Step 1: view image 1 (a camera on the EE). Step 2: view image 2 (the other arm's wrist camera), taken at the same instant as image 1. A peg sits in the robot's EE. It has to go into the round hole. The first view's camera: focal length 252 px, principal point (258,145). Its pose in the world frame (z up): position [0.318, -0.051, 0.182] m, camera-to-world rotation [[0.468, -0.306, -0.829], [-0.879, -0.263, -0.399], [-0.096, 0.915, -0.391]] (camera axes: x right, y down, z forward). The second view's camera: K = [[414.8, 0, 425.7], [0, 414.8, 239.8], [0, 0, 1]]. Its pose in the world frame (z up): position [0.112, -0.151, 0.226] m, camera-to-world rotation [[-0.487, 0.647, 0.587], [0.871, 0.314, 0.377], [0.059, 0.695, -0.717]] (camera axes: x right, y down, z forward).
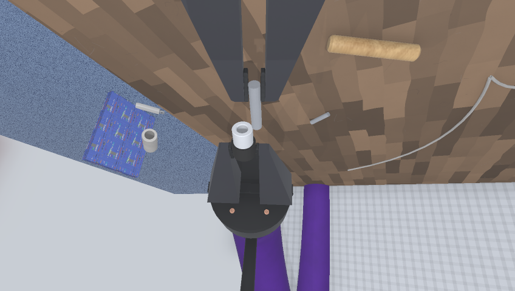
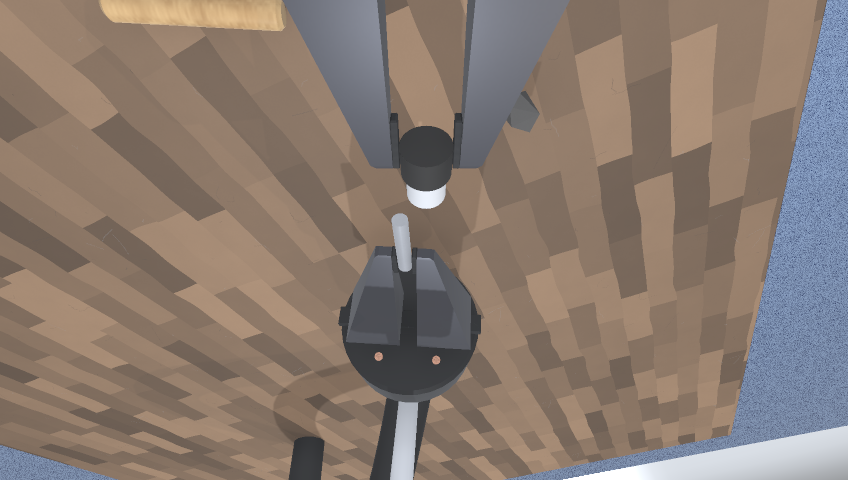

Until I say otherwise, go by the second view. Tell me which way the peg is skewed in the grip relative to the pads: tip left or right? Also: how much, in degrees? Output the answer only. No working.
Left, 2°
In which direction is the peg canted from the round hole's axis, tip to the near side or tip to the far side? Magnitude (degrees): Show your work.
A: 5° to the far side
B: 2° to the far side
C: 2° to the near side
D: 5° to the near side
Tip at (399,219)
30 mm back along its center line: (405,263)
If it were straight, that would be at (403,257)
The difference has a component of 5.8 px to the near side
At about 2.13 px/mm, that's 5.8 / 2.13 = 2.7 mm
Its back end leans asin(2.7 / 30) = 5° that way, so its tip points to the far side
Final answer: A
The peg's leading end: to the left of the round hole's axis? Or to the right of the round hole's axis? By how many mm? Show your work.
Tip at (399,219), round hole at (426,193)
Gap along the axis ≈ 8.3 mm
Pushed straight in, it lands at (398,206)
Its miss has a component of 28.5 px left
Scale that way ≈ 2.91 px/mm
Offset = 28.5 / 2.91 = 9.8 mm
Final answer: Left, 9.8 mm
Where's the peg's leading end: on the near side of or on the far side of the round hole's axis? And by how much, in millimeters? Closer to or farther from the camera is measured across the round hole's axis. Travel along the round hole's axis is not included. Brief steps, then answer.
The second view: tip at (399,219), round hole at (426,193)
The first view: tip at (256,126), round hole at (242,128)
Let g be the gap along the axis, d the offset away from the second view's camera, and s the offset to the right in the second view
s ≈ -9.8 mm
In the second view it looks 9.4 mm out along the axis: 0.58 g - 0.81 d - 0.05 s = 9.4
In the first view it looks 0.7 mm out along the axis: 0.69 g + 0.71 d + 0.14 s = 0.7
Solving: g = 8.2 mm, d = -5.1 mm
Final answer: Near side, 5.1 mm
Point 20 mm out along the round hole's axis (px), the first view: (240,104)
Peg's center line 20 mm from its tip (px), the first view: (255,101)
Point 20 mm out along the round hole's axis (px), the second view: (426,223)
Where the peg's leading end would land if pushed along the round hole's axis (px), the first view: (257,135)
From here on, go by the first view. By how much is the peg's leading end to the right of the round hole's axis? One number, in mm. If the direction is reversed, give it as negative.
+8.9
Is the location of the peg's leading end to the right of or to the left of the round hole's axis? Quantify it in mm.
Right, 8.9 mm
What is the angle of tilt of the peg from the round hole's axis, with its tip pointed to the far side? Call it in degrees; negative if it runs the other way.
+5
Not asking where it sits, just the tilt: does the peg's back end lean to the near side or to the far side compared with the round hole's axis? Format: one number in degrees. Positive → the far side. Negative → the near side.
-5
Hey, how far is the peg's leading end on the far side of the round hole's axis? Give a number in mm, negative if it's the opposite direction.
-6.6
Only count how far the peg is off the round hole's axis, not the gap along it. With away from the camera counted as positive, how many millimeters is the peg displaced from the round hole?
-6.6 mm
